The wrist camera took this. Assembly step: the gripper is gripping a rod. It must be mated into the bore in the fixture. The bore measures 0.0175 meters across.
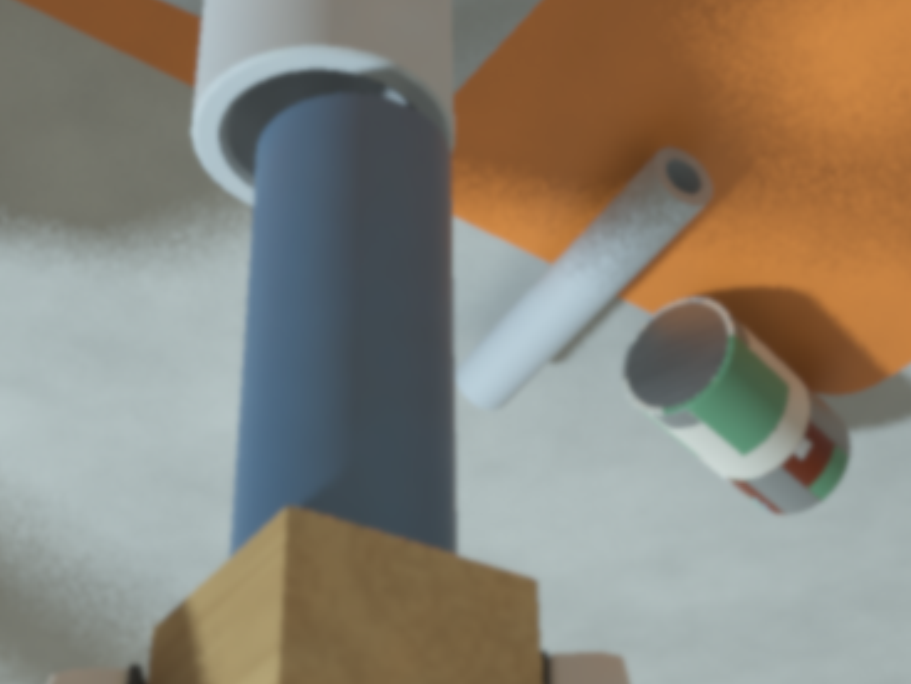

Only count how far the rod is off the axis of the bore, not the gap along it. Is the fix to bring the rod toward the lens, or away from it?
Away from the lens, 1.8 mm.
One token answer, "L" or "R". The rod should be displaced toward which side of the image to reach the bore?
L
